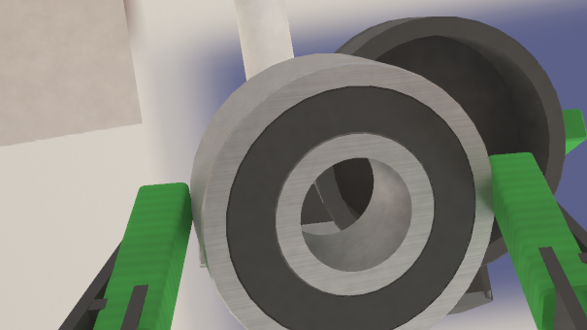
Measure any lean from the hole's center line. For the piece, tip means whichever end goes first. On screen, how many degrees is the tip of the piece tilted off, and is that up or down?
2.1°, up
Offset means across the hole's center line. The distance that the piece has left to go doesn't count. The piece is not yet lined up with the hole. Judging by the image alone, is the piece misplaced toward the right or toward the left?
Toward the left
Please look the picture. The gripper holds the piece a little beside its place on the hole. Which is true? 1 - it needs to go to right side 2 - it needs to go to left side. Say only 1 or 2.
1
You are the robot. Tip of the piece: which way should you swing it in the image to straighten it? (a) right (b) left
a
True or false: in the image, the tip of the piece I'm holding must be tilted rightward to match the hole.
True
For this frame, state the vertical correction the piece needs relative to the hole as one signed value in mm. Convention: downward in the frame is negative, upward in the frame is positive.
+2.3 mm
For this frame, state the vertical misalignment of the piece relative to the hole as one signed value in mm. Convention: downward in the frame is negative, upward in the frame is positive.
-2.3 mm
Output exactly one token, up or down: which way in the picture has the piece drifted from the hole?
down
